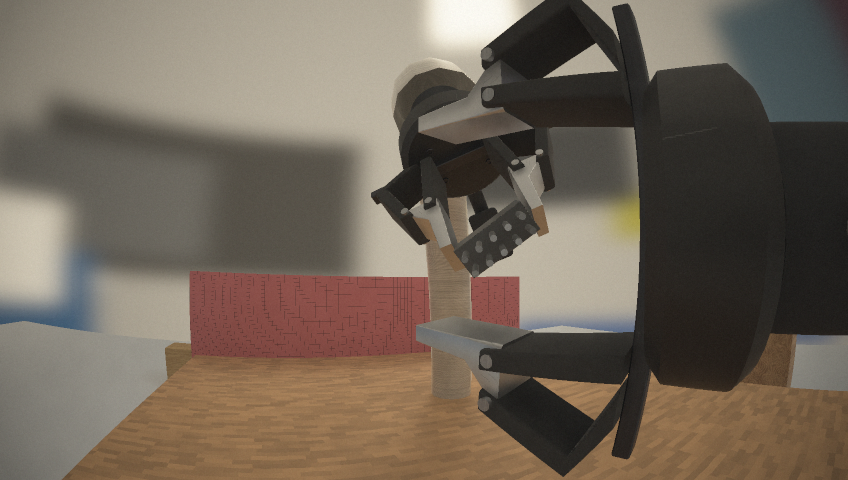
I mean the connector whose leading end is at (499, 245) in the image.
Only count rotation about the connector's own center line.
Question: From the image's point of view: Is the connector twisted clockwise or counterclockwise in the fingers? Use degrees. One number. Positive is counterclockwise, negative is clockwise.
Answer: 14.1
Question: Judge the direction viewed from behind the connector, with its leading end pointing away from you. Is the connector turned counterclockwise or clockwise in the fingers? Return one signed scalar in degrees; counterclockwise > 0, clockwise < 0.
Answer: -14.1
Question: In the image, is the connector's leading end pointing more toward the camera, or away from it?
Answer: Toward
